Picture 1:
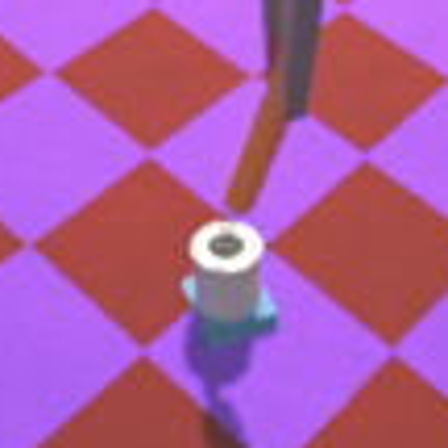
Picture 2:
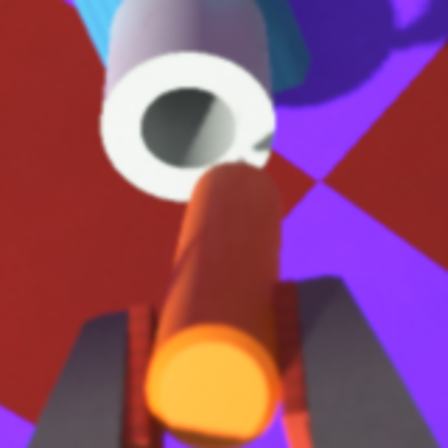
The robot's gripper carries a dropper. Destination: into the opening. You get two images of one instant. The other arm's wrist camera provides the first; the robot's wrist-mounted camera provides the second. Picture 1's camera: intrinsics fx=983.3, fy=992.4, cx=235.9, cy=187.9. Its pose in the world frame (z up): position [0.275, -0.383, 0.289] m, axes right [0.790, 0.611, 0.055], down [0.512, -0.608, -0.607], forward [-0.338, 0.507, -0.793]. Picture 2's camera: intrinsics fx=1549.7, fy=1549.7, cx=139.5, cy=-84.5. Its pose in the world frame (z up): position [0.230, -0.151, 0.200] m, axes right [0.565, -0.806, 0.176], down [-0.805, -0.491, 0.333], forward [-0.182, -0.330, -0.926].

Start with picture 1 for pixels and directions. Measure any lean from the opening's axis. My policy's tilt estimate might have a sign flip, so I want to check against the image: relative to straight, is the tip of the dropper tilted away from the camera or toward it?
The tip is tilted toward the camera.
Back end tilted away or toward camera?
away
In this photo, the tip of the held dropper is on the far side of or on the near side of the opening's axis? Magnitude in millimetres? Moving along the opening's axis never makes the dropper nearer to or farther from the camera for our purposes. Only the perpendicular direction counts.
6.5 mm to the near side
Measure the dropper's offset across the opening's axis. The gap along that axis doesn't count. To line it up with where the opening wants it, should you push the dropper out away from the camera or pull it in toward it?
Push out
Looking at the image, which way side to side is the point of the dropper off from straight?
Left
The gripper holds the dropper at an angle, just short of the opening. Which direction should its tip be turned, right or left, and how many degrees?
Right, 19 degrees
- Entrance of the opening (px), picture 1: (226, 245)
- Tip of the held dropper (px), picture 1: (217, 252)
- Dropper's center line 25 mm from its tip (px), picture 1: (242, 192)
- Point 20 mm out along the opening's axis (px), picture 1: (224, 198)
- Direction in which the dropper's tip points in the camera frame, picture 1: [-0.31, 0.76, 0.58]
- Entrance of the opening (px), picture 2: (188, 128)
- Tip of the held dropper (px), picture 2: (241, 160)
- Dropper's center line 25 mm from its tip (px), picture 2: (234, 217)
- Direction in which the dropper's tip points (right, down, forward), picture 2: [0.09, -0.09, 0.99]
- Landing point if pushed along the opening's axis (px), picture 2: (240, 145)
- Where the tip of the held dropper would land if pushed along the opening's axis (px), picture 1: (217, 260)
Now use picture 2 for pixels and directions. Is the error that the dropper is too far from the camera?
Yes
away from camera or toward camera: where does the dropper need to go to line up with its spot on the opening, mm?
toward camera, 2.7 mm
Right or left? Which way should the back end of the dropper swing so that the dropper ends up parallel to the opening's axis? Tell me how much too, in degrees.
3° right
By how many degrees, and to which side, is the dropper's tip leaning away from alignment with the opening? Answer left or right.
3 degrees, right
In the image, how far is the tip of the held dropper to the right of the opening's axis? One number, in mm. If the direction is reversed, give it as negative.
6.6
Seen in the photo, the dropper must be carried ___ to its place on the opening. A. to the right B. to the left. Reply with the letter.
B
